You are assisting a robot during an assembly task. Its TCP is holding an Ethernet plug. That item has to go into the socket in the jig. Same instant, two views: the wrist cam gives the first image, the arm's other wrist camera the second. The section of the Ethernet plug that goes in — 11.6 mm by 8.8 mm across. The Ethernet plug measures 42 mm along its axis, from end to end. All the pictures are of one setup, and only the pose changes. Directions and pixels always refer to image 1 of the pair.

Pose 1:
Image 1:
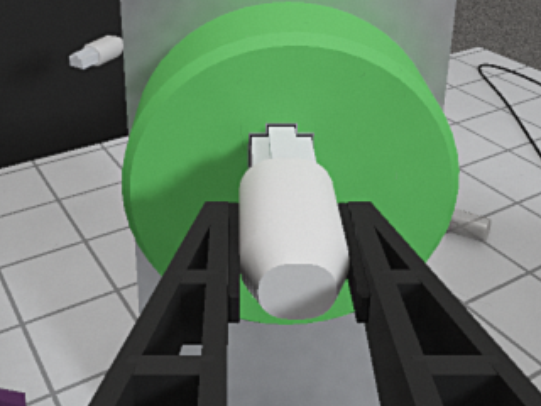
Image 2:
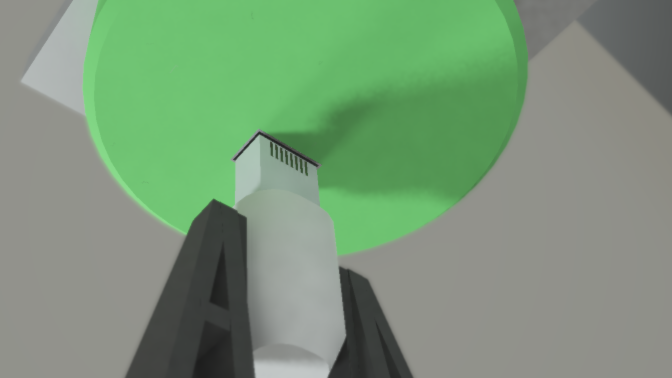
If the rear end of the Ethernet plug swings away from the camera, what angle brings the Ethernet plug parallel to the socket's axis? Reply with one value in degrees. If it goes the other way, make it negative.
0

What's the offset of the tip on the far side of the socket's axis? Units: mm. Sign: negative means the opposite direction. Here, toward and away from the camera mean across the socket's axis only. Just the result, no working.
0.0

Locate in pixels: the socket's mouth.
[280, 150]

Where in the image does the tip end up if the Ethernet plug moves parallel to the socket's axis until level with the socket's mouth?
[280, 150]

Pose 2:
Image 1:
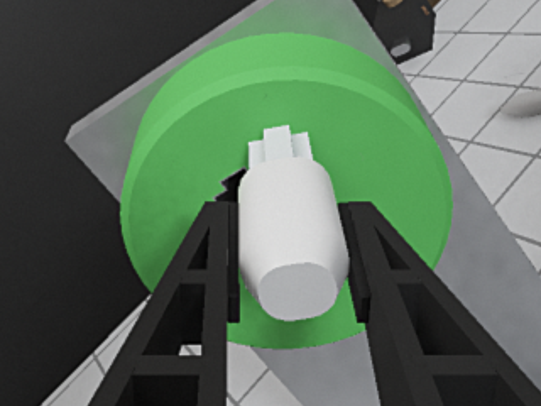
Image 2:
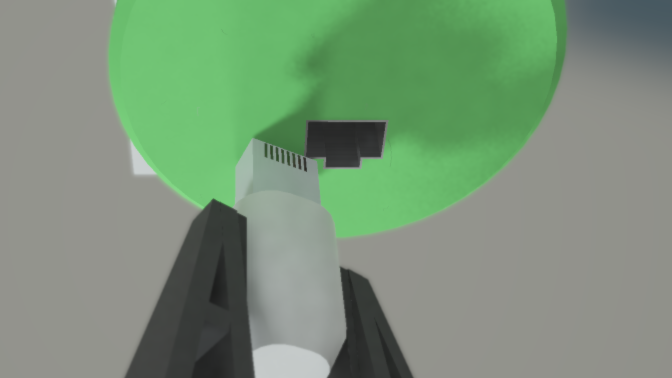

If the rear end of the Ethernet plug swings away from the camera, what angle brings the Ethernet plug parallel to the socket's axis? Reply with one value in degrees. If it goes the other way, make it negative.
0

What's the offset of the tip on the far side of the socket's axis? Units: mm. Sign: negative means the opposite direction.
-9.7

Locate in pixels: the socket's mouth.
[249, 195]

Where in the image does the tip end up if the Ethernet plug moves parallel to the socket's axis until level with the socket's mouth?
[280, 150]

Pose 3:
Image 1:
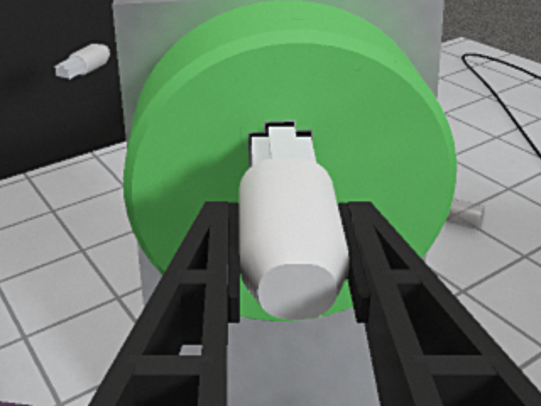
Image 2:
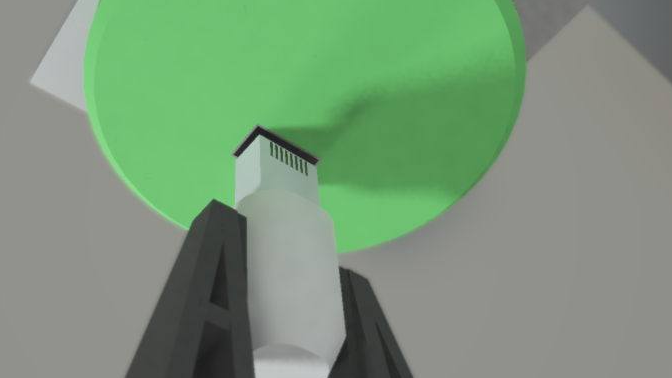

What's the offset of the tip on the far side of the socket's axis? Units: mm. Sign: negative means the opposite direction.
-0.1

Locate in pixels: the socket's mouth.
[280, 148]

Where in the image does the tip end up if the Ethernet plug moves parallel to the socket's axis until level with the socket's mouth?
[280, 148]
